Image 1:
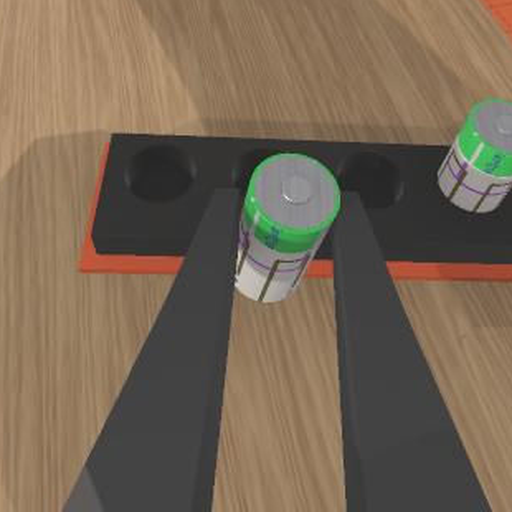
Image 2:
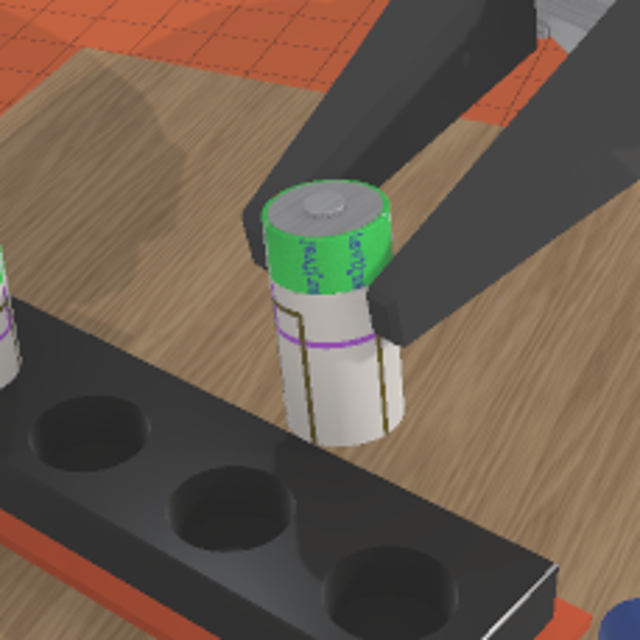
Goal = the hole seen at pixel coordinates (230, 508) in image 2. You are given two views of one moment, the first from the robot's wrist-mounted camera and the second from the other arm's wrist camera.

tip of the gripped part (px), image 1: (265, 265)
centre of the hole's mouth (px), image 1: (266, 175)
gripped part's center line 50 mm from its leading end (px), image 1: (295, 190)
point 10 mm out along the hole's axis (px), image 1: (268, 161)
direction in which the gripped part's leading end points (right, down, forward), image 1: [-0.18, 0.63, 0.75]
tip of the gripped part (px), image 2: (345, 413)
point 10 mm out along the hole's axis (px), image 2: (227, 471)
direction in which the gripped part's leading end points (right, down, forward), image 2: [0.10, 0.80, 0.59]
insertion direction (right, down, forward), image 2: [0.04, 0.76, 0.65]
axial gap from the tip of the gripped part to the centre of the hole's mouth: 1.3 mm
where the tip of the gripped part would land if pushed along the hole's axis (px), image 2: (345, 418)
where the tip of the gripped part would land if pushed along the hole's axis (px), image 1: (264, 267)
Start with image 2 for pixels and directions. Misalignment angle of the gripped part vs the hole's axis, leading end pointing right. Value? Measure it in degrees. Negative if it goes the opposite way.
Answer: 4
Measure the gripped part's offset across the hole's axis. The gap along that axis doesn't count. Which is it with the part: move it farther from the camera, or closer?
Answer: Move it closer to the camera, 28.0 mm.
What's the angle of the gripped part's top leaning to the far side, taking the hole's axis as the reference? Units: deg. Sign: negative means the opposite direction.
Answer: 4
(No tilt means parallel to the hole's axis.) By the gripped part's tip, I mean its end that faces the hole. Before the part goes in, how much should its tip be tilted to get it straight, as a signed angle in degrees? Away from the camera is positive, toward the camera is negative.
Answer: +4°
